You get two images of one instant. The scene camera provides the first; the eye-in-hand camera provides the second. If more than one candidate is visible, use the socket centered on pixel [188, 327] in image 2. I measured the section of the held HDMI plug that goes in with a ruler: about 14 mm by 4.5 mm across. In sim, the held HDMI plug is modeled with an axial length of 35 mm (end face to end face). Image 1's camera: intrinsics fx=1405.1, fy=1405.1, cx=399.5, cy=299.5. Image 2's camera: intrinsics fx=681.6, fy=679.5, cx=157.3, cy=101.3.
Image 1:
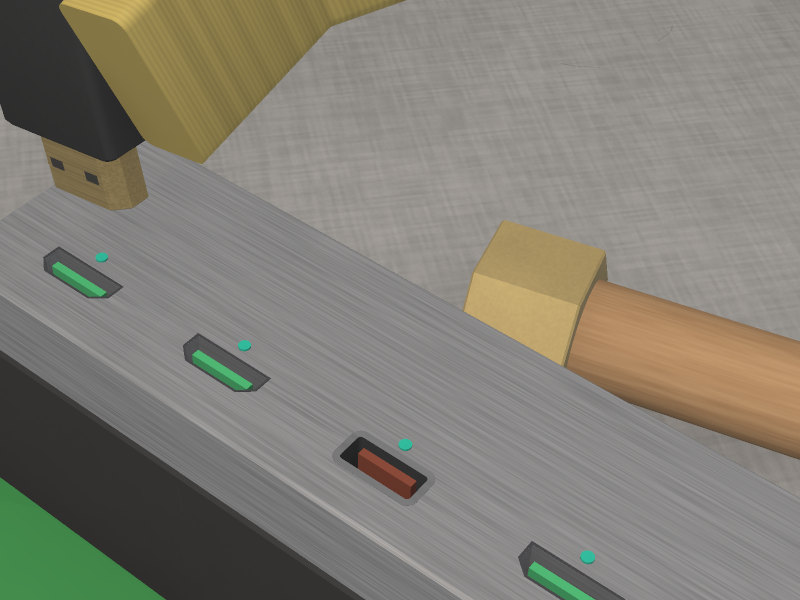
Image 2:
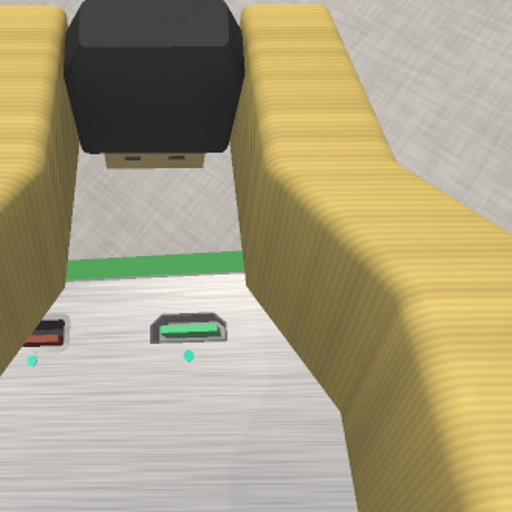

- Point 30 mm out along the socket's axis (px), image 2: [163, 297]
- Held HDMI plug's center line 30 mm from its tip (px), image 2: [154, 48]
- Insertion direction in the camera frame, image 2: [0.17, 0.45, 0.88]
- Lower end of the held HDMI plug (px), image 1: [96, 191]
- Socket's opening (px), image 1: [221, 365]
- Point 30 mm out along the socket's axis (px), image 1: [210, 217]

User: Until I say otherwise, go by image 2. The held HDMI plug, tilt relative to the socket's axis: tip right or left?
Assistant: Left

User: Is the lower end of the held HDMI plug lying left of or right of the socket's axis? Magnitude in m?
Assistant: Right, 0.0012 m

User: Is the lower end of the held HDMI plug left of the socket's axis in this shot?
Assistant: No
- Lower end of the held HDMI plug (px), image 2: [154, 154]

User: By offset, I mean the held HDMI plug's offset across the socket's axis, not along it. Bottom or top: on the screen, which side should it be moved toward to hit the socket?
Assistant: bottom

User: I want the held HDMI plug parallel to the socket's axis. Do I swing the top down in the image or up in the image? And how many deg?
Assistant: 0 degrees
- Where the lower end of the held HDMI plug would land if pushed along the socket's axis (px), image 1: [131, 430]
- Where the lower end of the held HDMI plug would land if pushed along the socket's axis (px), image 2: [192, 238]
